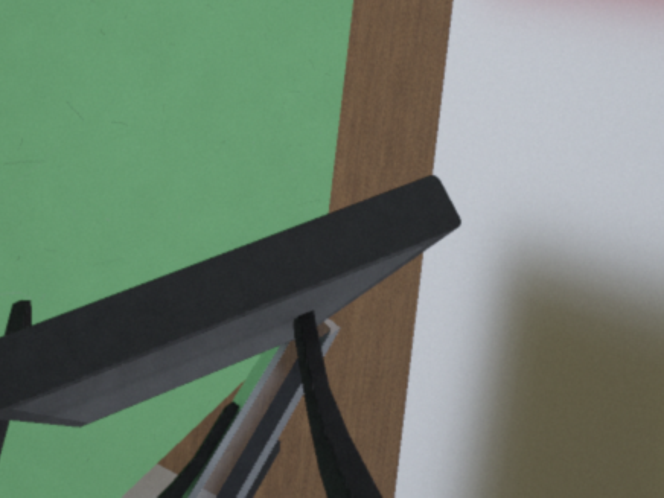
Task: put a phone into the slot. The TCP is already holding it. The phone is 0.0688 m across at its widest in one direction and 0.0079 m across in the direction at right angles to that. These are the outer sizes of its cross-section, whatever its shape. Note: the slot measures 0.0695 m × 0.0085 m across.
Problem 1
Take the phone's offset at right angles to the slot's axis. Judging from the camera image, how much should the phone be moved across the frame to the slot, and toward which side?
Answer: 19.5 mm toward the right
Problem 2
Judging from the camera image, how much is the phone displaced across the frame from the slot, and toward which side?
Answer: 19.5 mm toward the left
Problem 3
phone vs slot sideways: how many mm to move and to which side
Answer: 19.5 mm, right
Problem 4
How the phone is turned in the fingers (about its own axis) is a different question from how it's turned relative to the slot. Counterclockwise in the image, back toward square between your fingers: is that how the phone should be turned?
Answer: No
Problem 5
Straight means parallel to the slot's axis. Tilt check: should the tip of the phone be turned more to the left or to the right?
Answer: left
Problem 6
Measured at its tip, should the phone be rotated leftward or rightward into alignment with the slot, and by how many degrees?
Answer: Leftward, 5°
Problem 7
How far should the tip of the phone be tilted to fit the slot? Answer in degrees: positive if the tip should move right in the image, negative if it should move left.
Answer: -5°
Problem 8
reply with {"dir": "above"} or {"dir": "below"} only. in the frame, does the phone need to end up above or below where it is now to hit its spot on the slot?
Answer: {"dir": "below"}
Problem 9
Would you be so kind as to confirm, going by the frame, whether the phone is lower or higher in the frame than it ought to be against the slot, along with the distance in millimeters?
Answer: Higher, 14.3 mm
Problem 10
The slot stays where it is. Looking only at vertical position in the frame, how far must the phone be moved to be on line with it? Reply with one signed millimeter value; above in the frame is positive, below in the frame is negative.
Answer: -14.3 mm
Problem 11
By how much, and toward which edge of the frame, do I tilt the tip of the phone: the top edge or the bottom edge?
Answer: 4° toward the bottom edge
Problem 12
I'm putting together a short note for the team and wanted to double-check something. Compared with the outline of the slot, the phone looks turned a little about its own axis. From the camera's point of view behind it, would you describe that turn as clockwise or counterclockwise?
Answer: Clockwise
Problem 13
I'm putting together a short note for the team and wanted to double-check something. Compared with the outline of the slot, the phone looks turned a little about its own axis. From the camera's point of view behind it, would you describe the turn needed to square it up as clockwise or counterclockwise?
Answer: Counterclockwise
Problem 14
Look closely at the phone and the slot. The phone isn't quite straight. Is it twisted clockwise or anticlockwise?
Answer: clockwise
